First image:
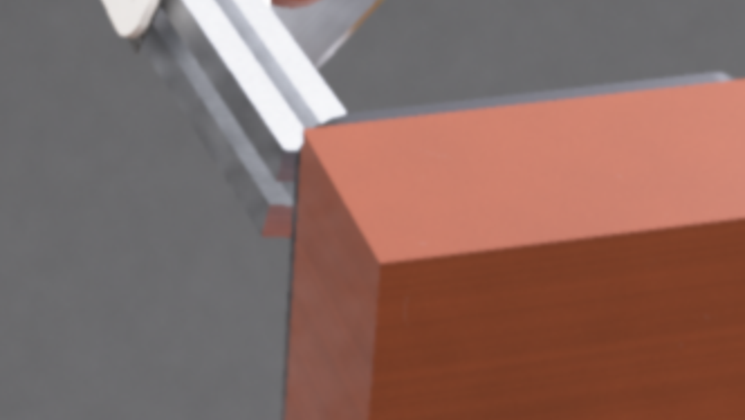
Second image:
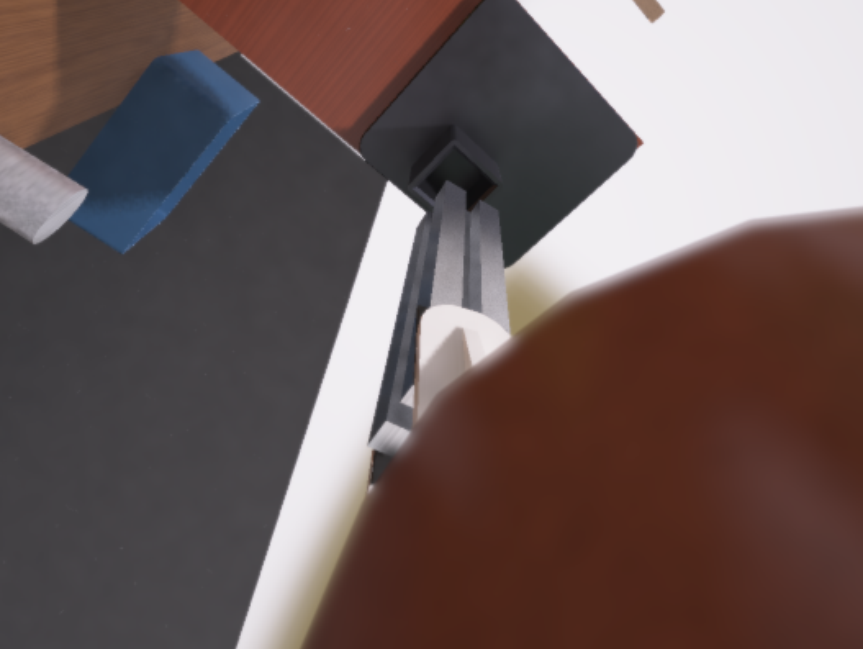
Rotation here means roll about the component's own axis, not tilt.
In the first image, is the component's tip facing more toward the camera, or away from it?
Toward

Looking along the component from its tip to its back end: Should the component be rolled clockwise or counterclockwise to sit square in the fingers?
Clockwise
